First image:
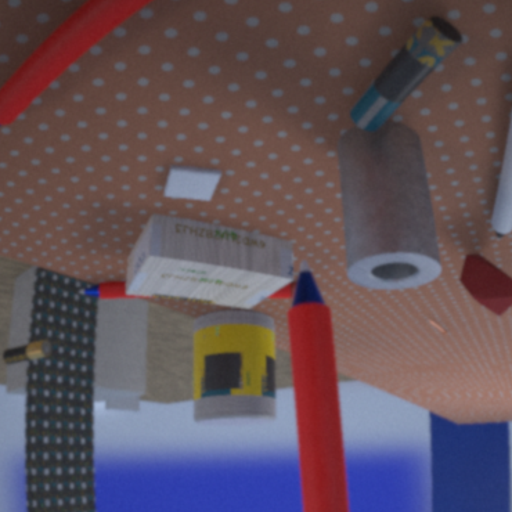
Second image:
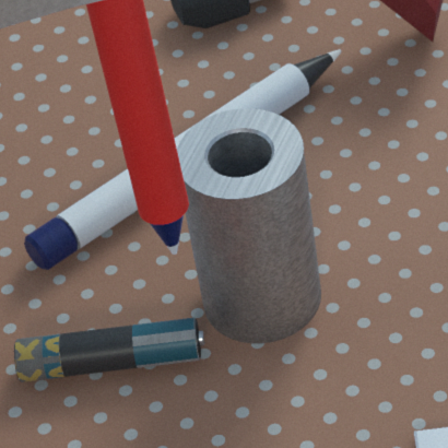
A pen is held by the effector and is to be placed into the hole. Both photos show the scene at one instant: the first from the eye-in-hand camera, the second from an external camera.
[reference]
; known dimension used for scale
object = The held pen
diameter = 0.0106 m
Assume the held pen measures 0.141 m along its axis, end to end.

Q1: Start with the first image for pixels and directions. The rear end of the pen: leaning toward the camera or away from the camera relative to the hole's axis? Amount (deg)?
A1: 0°

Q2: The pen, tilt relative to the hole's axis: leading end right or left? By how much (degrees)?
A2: 3° left

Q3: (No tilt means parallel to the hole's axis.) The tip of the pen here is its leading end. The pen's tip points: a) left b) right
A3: a

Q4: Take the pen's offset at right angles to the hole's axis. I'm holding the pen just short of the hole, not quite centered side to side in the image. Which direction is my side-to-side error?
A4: Leftward.

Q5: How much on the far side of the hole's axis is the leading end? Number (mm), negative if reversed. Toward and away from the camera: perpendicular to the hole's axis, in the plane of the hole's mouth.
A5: -31

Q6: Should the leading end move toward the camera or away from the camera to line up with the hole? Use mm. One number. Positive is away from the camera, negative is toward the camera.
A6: 31
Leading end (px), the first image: x=304, y=260
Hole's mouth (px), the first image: x=394, y=272
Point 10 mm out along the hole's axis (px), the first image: x=397, y=302
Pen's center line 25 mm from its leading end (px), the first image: x=313, y=355
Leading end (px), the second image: x=174, y=252
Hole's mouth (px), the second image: x=239, y=152
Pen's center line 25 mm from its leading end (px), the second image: x=154, y=166
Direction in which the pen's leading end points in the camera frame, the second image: [0.09, 0.75, 0.65]
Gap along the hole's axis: 9 mm
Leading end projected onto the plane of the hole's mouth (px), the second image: x=180, y=279
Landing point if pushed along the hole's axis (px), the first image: x=302, y=231

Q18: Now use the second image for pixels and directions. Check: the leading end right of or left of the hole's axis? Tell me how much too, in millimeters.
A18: 18 mm left
